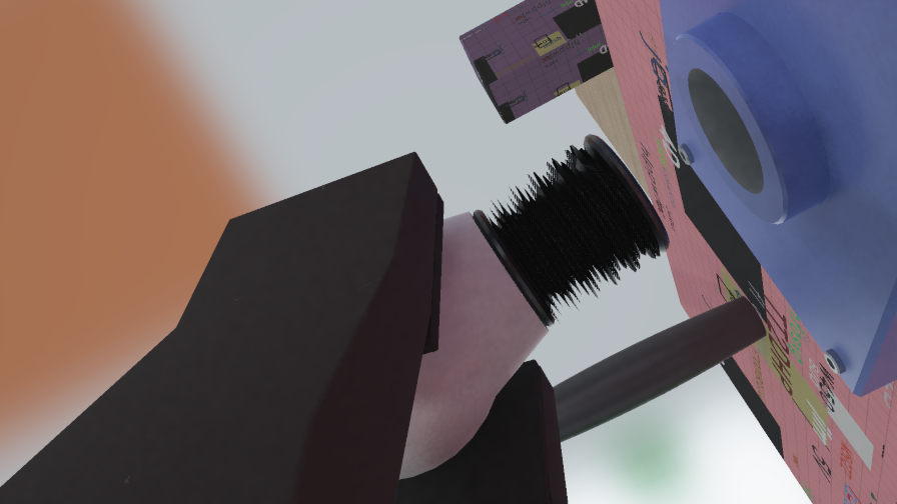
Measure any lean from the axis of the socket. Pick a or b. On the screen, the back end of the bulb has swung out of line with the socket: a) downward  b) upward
a
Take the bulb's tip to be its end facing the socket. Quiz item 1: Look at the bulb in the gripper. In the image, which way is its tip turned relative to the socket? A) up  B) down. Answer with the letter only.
A
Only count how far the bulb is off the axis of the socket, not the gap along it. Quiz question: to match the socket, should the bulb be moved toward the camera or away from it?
Away from it
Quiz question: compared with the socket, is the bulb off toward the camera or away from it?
Toward it
